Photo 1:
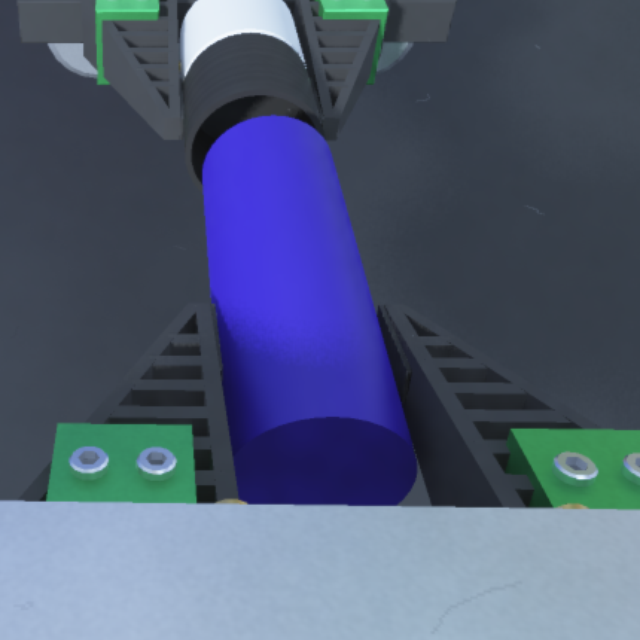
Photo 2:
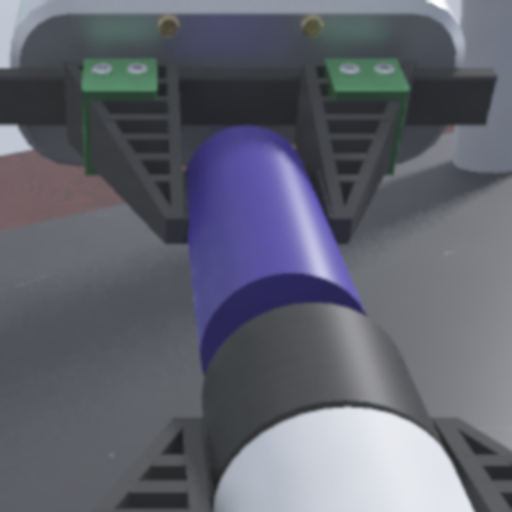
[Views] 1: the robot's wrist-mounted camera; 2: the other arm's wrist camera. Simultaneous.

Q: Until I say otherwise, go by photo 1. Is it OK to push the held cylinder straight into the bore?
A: No. Shift the held cylinder 2 mm to the left and 1 mm further from the camera. Then push it straight in.
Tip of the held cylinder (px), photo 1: (267, 173)
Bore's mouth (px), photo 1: (254, 152)
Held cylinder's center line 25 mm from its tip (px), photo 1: (279, 244)
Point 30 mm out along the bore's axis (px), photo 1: (267, 232)
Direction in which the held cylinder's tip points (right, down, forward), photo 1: [0.03, -0.67, 0.74]
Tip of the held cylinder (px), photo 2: (286, 352)
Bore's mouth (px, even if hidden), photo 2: (303, 396)
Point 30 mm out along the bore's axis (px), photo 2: (281, 312)
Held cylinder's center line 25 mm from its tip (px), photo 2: (269, 289)
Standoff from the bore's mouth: 11 mm
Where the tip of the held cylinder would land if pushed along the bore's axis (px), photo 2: (294, 386)
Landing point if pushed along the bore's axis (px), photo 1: (262, 145)
